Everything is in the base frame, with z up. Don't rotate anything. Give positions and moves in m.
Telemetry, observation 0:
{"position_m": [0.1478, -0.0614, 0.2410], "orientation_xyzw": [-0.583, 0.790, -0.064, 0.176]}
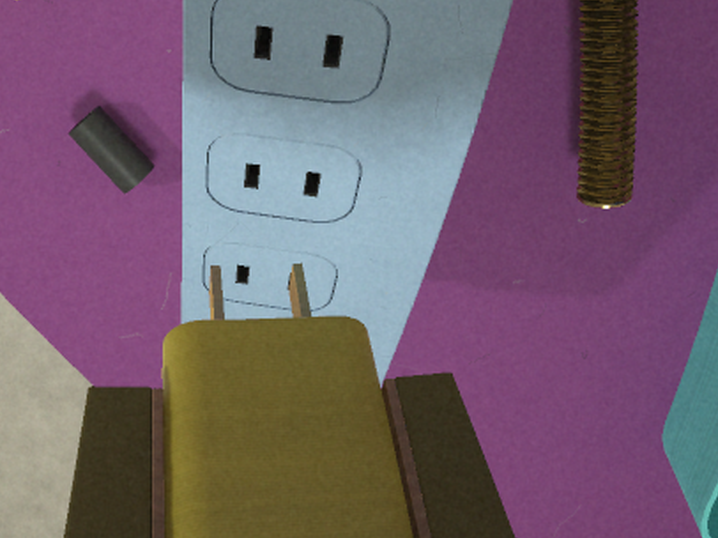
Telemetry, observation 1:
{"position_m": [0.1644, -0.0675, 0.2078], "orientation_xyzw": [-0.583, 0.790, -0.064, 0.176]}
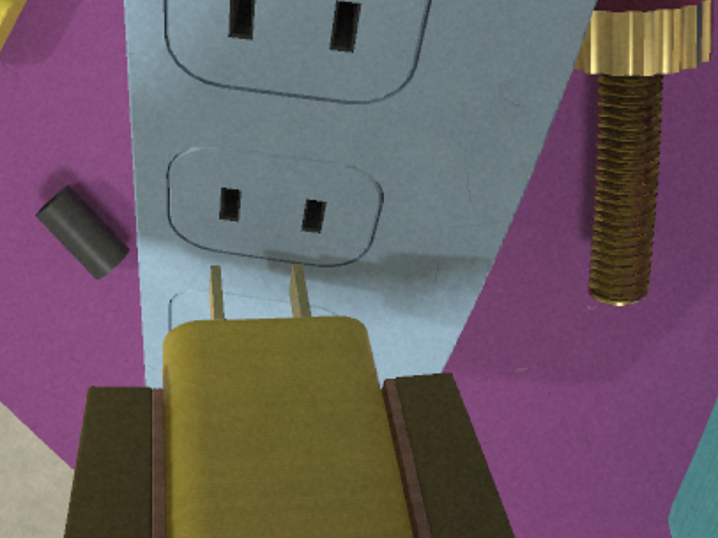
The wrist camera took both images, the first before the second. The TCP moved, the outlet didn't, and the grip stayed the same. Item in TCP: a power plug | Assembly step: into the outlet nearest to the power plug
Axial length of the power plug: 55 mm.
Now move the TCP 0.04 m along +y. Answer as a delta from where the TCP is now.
[0.0000, 0.0400, 0.0000]
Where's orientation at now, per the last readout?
[-0.583, 0.790, -0.064, 0.176]
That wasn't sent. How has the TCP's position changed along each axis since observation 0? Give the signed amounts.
[0.0166, -0.0061, -0.0332]
